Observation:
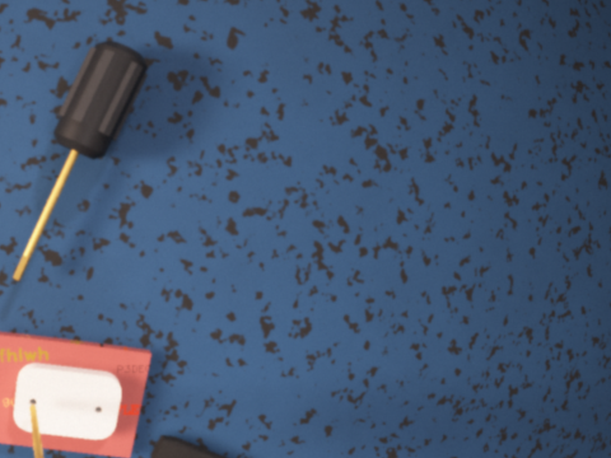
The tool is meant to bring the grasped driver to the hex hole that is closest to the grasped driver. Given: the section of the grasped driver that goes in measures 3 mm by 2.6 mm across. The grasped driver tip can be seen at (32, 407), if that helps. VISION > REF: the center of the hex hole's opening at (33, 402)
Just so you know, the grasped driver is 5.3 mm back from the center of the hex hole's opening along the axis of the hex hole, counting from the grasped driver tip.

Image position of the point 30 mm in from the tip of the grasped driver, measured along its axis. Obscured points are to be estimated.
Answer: (37, 446)
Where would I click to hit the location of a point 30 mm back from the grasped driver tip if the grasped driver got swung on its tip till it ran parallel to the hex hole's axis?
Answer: (29, 441)
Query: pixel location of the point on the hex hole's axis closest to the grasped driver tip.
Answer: (32, 407)
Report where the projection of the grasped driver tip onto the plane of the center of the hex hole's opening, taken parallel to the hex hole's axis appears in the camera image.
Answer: (33, 402)
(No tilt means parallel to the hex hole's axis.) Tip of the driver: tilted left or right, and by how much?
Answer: Left by 6°
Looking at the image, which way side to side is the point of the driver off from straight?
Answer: Left
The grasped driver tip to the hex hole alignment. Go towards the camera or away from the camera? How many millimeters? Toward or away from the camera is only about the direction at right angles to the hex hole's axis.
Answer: 0 mm
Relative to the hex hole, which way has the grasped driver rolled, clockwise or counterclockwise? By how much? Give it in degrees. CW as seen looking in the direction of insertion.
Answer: Can't tell exactly from this view: probably between 37° clockwise and 8° counterclockwise. I'd look again from closer, or from another side.
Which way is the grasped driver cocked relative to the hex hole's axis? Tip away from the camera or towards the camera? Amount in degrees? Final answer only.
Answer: towards, 3°
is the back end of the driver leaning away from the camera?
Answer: yes
